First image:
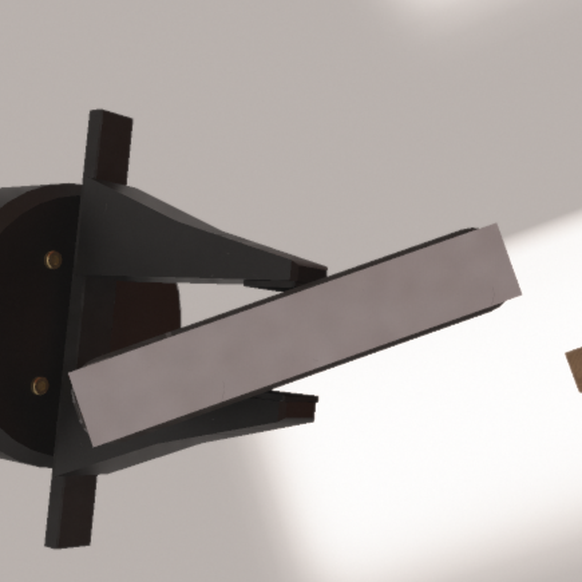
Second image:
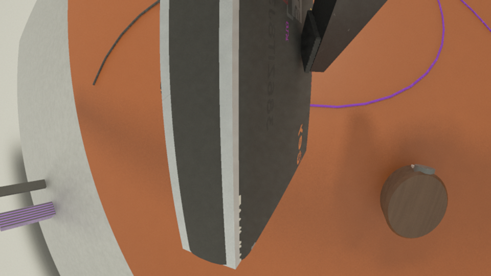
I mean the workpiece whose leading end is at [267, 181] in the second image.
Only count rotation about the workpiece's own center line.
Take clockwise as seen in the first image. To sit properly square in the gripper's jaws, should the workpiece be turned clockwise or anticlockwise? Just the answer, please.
Clockwise
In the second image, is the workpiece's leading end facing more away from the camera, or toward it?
Away
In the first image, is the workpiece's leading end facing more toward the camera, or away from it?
Toward
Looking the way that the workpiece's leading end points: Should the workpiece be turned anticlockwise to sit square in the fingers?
Yes
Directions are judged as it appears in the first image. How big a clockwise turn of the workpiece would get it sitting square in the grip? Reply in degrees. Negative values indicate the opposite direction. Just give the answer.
24
